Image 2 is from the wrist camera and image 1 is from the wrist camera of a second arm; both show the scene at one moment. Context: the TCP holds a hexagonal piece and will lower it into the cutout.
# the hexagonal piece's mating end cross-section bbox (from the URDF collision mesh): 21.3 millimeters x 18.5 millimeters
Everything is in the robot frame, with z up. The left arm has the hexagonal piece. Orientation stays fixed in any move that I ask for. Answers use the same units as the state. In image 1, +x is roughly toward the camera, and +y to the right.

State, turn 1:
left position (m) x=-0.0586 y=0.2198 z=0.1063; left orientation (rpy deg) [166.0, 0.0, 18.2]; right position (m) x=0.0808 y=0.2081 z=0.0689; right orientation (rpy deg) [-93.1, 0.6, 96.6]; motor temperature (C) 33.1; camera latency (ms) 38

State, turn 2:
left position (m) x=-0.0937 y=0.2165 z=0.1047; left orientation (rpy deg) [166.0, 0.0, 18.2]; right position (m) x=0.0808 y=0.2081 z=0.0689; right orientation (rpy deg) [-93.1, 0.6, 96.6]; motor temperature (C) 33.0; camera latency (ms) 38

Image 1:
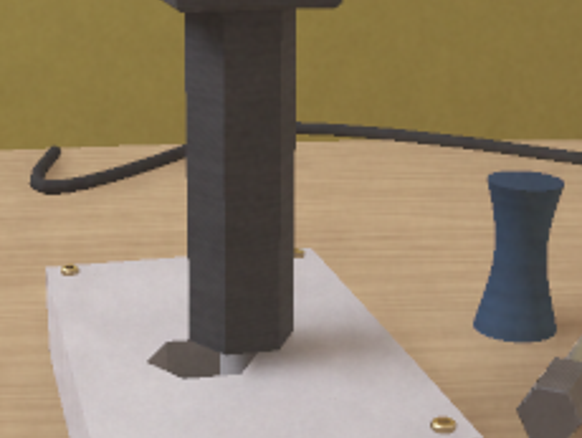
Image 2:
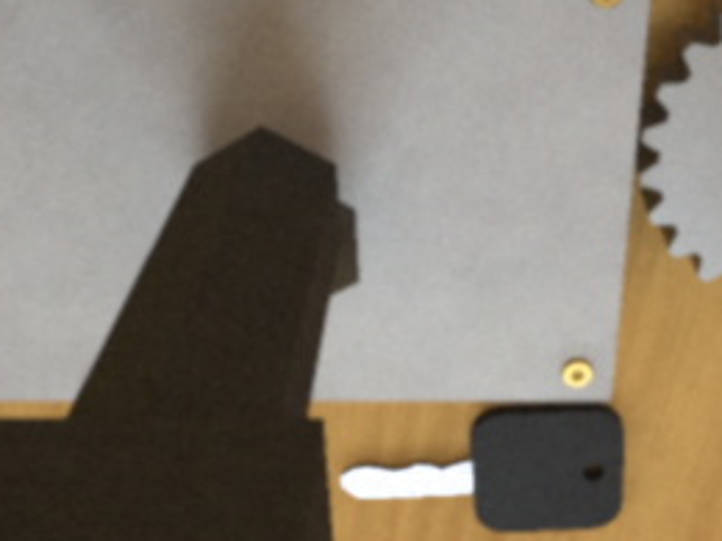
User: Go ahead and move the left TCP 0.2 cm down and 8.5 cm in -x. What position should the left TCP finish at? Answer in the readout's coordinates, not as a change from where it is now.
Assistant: x=-0.1787 y=0.2165 z=0.1027
